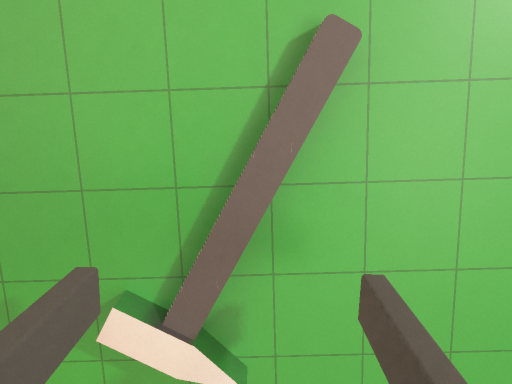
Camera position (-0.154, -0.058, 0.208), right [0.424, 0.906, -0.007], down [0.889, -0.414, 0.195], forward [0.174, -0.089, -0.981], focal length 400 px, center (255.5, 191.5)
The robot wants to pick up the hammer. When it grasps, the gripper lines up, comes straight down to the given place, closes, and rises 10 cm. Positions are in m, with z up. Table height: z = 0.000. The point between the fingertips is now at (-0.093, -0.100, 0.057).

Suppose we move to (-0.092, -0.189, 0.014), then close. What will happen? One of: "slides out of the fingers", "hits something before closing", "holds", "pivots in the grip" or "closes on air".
hits something before closing

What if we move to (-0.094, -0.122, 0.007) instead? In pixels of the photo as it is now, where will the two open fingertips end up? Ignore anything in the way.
(100, 264) and (297, 269)
